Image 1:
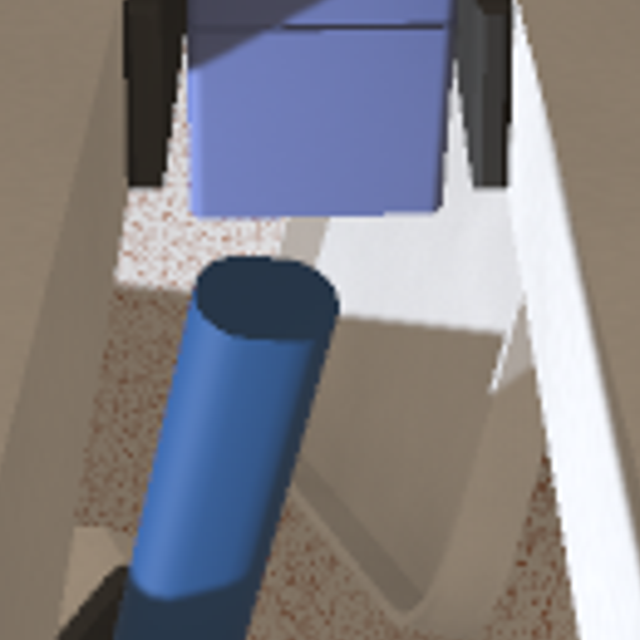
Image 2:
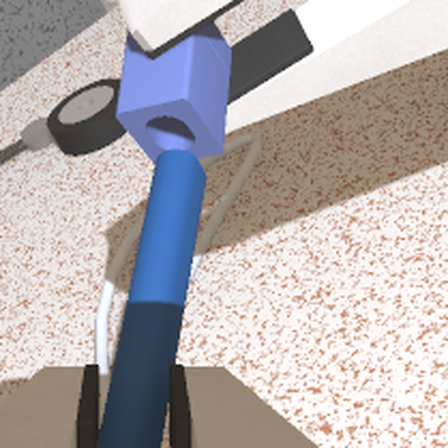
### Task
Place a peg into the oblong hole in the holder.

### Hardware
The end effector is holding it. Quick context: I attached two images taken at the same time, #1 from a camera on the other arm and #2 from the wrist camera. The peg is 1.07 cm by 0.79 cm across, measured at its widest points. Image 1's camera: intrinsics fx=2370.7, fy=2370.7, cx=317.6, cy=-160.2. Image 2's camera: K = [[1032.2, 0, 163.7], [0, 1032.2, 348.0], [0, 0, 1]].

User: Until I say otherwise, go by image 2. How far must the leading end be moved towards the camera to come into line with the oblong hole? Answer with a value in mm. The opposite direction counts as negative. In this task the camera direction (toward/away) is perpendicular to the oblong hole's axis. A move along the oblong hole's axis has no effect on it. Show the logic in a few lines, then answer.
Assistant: Image 2: leading end at (181, 170), oblong hole at (170, 134)
Image 1: leading end at (266, 297), oblong hole at (312, 139)
Let g be the gap along the axis, d the offset away from image 2's camera, and s the offset to the right in image 2
s ≈ 2.6 mm
In image 2 it looks 6.0 mm out along the axis: 0.81 g + 0.58 d = 6.0
In image 1 it looks 11.4 mm out along the axis: 0.69 g - 0.4 d + 0.6 s = 11.4
Solving: g = 11.2 mm, d = -5.3 mm
=> -5.3

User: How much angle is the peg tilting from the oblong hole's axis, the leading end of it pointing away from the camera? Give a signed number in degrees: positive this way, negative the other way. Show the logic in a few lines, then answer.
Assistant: If it were straight, the peg would be seen about 56° from end-on
It's seen about 48° from end-on
Its rear end leans 56 - 48 = 8° nearer to the camera, so its leading end points further from the camera
=> 8

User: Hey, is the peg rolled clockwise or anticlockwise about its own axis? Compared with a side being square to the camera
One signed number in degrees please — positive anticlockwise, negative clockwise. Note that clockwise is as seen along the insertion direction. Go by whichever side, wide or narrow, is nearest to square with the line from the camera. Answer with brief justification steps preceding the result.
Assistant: Across its leading end, its midline runs from (161, 174) to (202, 166)
Square to the camera, that would run from (159, 166) to (203, 174)
So it's rolled about 31° anticlockwise
=> 31

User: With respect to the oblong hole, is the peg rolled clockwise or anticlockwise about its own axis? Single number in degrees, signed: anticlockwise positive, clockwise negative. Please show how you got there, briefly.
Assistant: Across its leading end, its midline runs from (161, 174) to (202, 166)
Matched to the oblong hole, that would run from (161, 175) to (201, 166)
So it's rolled about 1° clockwise
=> -1

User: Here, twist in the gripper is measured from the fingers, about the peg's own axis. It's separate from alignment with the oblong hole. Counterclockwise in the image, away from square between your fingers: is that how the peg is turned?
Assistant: Yes

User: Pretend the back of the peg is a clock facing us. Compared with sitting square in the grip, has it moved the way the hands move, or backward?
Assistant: It has moved backward, 26°.

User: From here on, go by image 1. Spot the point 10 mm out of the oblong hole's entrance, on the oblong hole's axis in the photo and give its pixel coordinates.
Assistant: (309, 234)

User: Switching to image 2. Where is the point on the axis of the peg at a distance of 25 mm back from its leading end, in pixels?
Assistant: (160, 284)

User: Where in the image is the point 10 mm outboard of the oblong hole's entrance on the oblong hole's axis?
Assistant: (165, 179)

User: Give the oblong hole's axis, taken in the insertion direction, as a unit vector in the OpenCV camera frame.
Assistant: [0.09, -0.91, 0.40]

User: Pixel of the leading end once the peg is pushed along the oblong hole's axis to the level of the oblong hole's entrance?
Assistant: (186, 118)

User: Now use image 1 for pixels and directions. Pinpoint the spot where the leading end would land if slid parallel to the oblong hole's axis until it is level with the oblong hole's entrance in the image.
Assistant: (267, 191)

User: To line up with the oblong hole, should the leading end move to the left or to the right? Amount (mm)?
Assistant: 3.0 mm right
